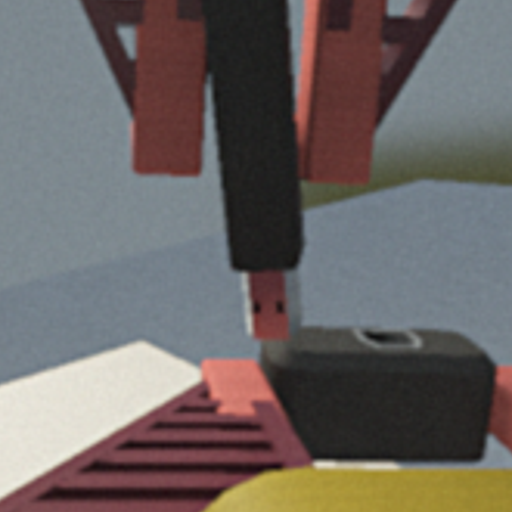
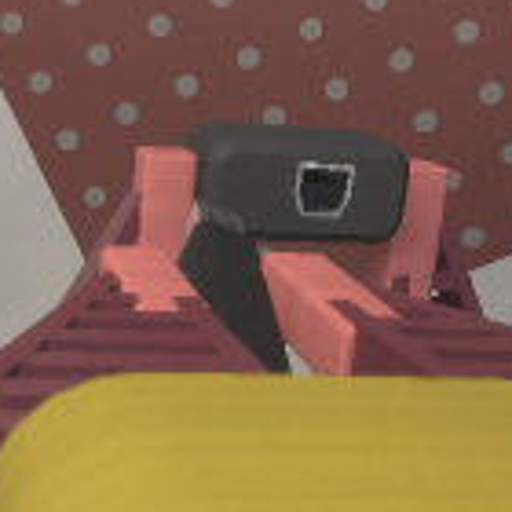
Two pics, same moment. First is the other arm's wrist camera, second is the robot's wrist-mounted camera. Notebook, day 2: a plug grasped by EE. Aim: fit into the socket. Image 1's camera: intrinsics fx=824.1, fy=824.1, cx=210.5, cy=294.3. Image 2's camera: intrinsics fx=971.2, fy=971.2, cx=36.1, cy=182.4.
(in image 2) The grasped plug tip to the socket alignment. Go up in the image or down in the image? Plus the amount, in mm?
Up, 4.8 mm
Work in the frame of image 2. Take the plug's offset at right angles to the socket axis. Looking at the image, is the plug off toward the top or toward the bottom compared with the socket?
It's off toward the bottom of the image.
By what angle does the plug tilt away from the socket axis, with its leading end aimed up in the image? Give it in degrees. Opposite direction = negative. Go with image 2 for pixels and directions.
8
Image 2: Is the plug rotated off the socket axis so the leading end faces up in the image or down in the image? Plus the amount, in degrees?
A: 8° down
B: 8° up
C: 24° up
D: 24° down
B
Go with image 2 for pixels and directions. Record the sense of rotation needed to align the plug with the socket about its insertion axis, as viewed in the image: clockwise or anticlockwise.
anticlockwise
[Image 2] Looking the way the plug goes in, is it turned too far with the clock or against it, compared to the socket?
With it
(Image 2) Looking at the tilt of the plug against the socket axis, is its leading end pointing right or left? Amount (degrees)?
Right, 11°
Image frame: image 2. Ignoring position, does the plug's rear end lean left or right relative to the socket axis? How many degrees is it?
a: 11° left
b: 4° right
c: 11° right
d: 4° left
a
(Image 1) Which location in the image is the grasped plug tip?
(274, 330)
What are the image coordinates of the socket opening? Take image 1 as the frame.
(389, 338)
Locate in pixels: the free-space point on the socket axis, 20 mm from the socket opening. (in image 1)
(402, 219)
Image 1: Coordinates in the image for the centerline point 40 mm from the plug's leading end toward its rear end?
(251, 67)
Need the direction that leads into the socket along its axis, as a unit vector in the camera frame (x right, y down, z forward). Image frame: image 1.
[-0.06, 0.97, 0.24]
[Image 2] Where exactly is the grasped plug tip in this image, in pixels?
(208, 224)
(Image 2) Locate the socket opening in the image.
(323, 190)
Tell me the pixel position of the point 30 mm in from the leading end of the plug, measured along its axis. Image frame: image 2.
(224, 310)
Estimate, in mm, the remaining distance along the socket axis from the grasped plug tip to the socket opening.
2.8 mm
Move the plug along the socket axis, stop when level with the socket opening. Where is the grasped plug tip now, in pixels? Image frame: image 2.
(204, 220)
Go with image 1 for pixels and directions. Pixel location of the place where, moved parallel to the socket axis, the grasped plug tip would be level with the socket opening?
(273, 347)
